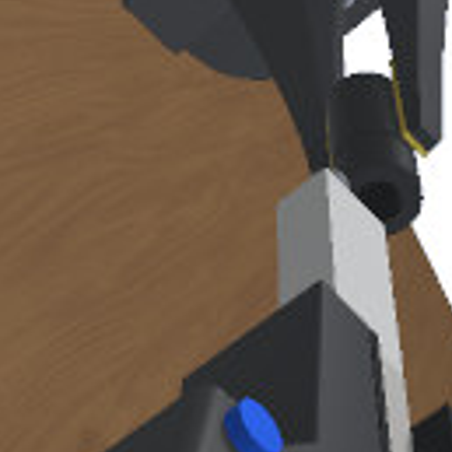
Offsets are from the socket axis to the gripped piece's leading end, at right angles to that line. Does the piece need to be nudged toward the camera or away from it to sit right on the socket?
Away from it

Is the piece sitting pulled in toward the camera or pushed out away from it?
Pulled in toward the camera, 3 mm.

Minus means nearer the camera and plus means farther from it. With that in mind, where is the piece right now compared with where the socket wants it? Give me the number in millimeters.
-3 mm

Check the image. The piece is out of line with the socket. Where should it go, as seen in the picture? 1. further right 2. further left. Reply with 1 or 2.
1

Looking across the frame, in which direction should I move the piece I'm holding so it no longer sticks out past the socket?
To the right.

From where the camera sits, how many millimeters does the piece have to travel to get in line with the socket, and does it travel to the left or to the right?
6 mm, to the right
